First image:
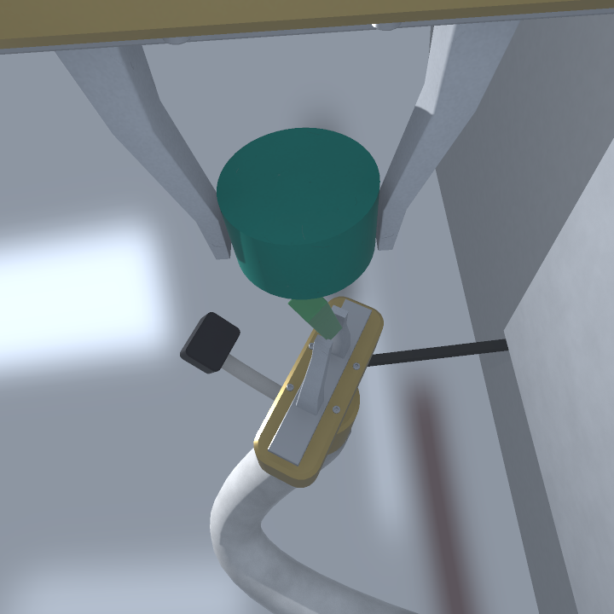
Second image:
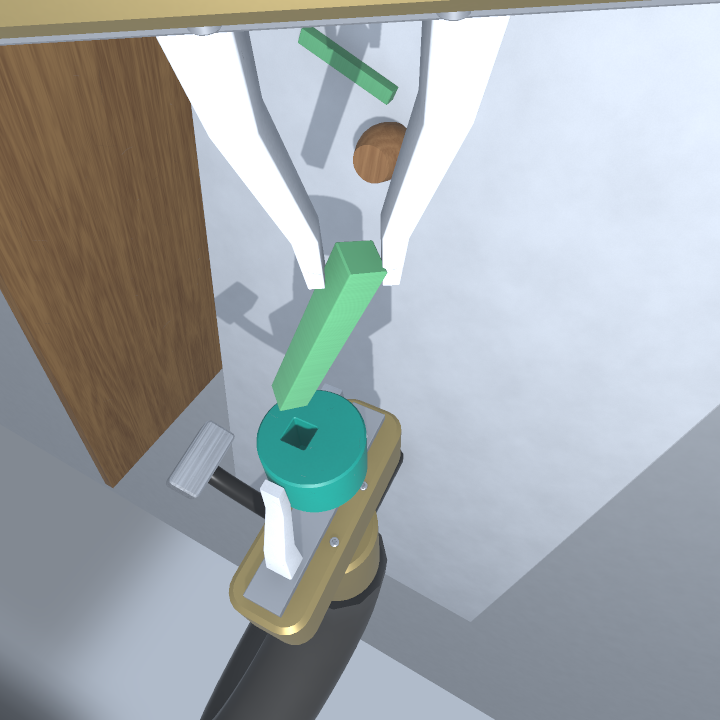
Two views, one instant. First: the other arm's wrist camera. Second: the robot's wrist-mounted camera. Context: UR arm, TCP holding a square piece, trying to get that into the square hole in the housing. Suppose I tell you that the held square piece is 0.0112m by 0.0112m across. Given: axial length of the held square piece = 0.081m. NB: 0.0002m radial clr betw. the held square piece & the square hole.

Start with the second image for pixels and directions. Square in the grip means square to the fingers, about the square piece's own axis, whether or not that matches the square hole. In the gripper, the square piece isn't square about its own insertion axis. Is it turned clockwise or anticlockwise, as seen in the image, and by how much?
anticlockwise, 20°
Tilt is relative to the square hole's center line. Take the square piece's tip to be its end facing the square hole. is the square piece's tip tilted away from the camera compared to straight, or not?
yes
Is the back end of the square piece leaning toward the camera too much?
Yes
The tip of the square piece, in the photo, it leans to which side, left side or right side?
left
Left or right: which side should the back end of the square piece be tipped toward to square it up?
Left
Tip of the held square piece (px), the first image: (307, 302)
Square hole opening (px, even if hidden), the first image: (300, 254)
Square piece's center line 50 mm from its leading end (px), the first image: (322, 320)
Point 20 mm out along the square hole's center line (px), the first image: (305, 288)
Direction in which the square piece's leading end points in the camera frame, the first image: [-0.15, -0.17, -0.97]
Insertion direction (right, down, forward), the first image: [-0.08, -0.52, -0.85]
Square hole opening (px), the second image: (299, 433)
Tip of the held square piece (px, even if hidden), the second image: (289, 395)
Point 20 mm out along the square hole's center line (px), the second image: (292, 408)
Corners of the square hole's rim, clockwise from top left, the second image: (294, 417), (317, 427), (304, 449), (280, 439)
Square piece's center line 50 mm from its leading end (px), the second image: (327, 323)
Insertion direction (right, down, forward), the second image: [0.03, 0.59, 0.80]
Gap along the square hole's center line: 29.8 mm
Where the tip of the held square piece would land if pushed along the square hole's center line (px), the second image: (298, 433)
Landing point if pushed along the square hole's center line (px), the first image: (300, 254)
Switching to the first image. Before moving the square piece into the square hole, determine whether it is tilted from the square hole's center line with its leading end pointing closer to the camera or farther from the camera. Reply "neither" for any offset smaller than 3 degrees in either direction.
Closer
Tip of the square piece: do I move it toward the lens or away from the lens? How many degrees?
Away from the lens, 21°
